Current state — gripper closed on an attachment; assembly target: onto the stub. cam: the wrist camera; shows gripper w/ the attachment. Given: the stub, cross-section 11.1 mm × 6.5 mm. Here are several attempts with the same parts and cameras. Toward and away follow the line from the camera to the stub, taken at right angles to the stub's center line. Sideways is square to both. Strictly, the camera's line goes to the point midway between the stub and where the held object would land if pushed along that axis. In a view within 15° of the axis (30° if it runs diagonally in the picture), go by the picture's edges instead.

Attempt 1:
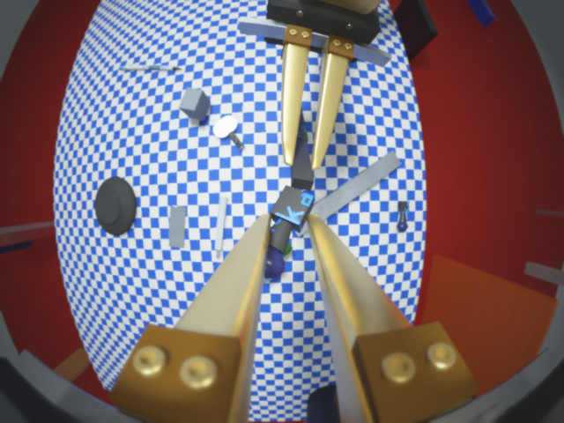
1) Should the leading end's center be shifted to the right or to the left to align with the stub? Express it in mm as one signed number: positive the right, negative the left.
+1.7

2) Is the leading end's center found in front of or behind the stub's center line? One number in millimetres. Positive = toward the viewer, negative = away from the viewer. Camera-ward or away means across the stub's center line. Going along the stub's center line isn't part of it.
-1.1

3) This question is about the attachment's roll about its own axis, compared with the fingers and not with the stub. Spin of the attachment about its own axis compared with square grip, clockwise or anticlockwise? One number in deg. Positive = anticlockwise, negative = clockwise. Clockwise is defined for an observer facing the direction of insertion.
+5

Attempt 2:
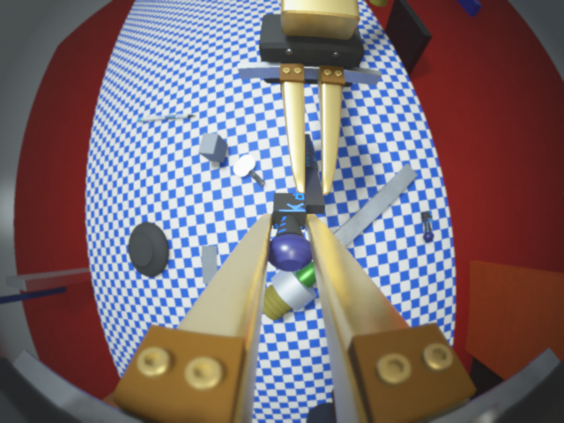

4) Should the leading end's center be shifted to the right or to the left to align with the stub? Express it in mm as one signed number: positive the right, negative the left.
+14.4

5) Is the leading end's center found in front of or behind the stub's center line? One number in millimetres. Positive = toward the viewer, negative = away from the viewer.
+10.1

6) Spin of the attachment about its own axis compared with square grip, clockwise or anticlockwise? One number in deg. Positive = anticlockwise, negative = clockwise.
0

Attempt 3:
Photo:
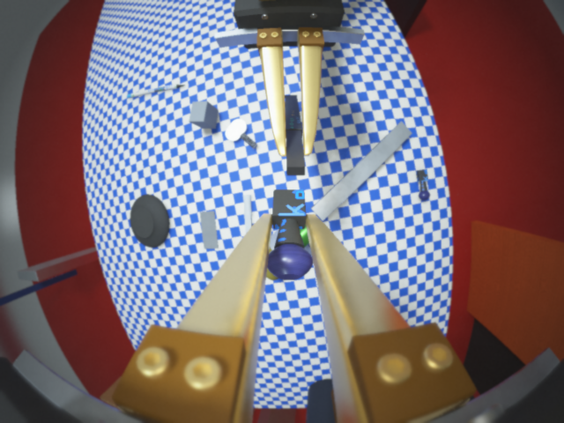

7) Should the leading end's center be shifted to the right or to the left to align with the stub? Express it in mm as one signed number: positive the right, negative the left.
+4.4

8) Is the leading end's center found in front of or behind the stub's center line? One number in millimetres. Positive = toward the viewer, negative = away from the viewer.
-1.3

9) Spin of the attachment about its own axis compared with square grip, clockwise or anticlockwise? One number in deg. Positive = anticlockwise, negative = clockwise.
+1

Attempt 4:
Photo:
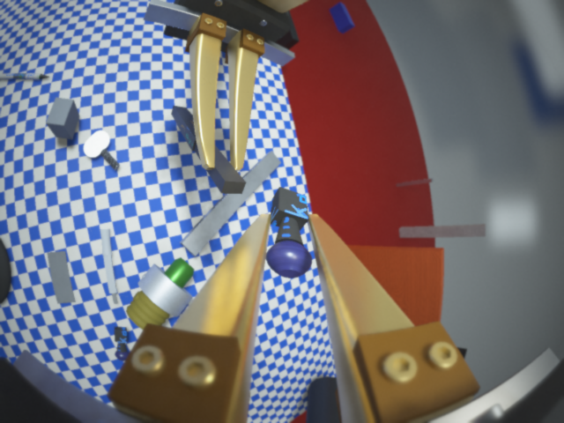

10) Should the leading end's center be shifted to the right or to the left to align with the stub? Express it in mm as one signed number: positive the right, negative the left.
-16.9

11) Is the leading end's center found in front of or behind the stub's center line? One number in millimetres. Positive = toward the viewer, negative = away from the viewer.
-26.5

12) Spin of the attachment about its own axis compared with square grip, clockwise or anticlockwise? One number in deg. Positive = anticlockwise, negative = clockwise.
-24

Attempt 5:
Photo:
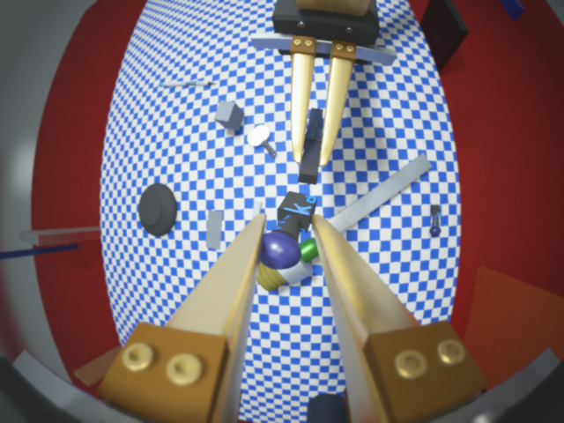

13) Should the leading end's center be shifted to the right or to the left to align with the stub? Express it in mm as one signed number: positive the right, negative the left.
+1.3

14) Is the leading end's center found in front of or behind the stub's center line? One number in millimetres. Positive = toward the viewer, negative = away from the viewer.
-5.0

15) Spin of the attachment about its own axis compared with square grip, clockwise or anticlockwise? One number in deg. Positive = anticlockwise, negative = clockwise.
-2

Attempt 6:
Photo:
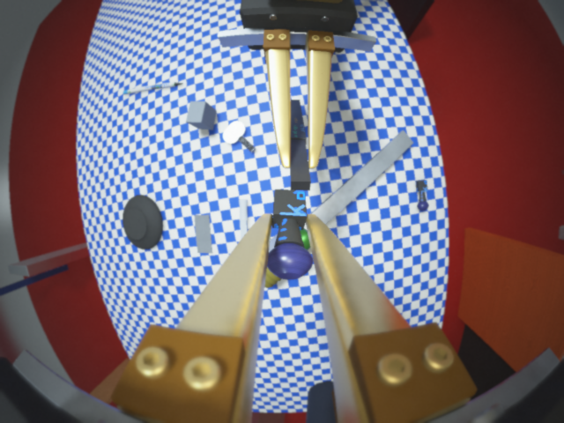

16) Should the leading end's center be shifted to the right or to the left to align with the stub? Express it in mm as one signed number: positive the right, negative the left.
+6.6

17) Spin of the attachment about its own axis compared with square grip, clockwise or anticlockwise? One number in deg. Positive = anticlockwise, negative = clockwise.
-5
